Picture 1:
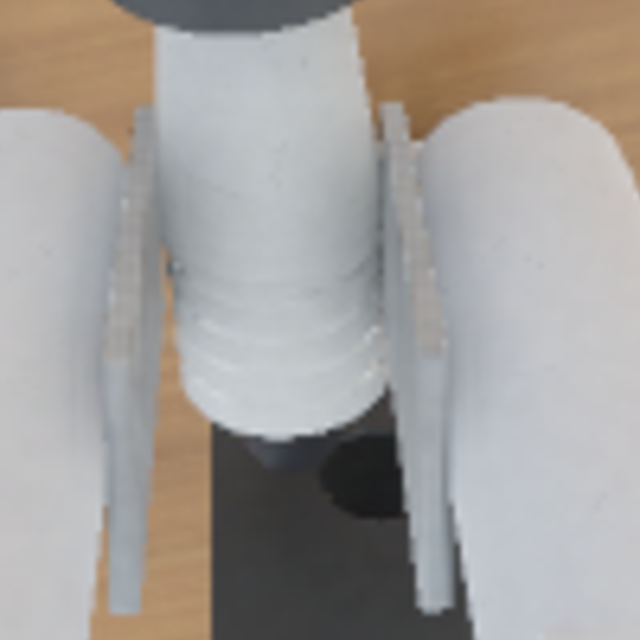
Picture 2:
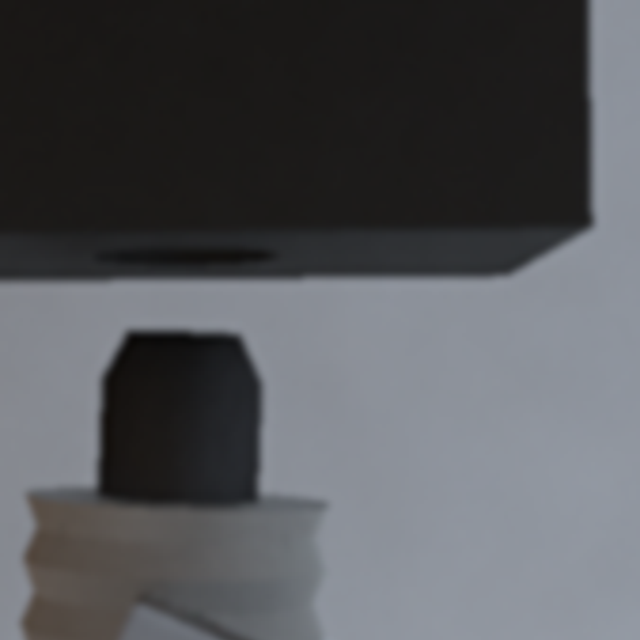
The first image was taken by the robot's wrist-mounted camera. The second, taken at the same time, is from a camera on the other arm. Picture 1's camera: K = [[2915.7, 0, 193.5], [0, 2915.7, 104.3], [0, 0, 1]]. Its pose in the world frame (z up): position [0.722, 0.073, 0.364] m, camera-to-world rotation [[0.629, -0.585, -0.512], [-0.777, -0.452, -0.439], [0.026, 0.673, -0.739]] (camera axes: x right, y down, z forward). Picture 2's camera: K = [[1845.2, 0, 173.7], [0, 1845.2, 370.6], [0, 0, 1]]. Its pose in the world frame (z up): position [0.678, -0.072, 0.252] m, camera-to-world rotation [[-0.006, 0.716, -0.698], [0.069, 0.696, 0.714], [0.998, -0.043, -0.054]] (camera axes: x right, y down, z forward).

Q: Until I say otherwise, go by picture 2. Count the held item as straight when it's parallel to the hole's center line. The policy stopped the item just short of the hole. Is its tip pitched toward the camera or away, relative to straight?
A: Its tip is pitched toward the camera.

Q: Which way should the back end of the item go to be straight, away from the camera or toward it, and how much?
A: Toward the camera, 2 degrees.

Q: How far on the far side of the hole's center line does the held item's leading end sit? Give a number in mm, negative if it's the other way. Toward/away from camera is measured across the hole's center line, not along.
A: 5.0

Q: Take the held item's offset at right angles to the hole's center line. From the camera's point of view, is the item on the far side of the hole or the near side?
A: The far side

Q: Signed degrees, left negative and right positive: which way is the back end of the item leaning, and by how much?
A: -3°

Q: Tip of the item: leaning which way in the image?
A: Right
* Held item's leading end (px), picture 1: (295,446)
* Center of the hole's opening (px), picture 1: (379,473)
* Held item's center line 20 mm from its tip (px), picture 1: (269,191)
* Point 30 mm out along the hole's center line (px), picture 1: (372,99)
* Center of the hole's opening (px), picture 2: (185,257)
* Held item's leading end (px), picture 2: (184,331)
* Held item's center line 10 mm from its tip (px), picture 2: (174,573)
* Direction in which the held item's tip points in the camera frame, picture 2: [0.04, -1.00, 0.00]
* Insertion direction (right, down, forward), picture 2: [-0.01, -1.00, 0.04]
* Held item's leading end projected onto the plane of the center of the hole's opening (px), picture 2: (183,269)
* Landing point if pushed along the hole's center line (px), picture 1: (296,474)

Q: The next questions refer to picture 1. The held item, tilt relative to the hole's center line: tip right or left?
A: Right

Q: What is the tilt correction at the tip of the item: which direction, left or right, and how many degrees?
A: Left, 2°
